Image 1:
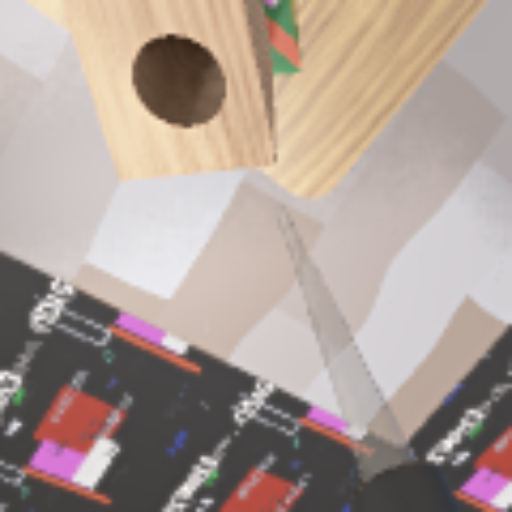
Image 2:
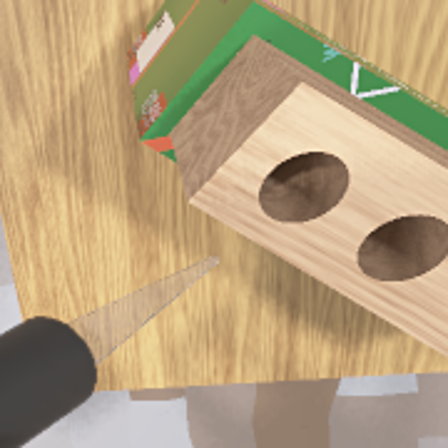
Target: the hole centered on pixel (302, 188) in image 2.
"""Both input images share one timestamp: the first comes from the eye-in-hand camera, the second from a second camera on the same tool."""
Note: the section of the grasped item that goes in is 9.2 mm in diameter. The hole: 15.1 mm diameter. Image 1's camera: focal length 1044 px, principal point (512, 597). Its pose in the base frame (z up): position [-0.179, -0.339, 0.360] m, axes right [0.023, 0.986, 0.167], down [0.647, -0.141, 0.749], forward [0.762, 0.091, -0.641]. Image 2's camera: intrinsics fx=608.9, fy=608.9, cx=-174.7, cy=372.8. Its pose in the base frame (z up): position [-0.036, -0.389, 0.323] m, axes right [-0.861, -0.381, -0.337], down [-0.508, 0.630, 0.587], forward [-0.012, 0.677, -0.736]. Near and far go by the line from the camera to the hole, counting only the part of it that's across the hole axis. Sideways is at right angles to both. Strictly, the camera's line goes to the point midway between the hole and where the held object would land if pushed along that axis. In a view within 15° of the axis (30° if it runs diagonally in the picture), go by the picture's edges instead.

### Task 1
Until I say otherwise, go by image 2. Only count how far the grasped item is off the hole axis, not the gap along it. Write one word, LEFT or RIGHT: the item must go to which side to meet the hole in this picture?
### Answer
RIGHT

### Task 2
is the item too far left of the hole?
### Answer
yes

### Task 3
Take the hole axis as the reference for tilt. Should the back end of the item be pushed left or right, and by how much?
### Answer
Right, 26°

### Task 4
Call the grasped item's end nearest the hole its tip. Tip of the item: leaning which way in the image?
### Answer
Right
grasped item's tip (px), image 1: (280, 208)
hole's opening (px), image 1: (179, 82)
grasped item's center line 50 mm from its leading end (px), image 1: (394, 482)
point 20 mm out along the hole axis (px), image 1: (174, 138)
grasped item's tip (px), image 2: (213, 260)
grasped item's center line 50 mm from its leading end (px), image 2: (54, 360)
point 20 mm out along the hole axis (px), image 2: (329, 228)
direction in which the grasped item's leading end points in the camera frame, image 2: [0.79, -0.40, 0.46]
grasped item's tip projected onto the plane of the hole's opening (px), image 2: (200, 213)
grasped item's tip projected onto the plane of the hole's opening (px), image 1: (277, 143)

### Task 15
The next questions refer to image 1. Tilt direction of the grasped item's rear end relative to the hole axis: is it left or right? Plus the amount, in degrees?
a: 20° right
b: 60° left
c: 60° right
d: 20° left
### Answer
a

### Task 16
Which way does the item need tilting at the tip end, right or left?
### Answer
Right
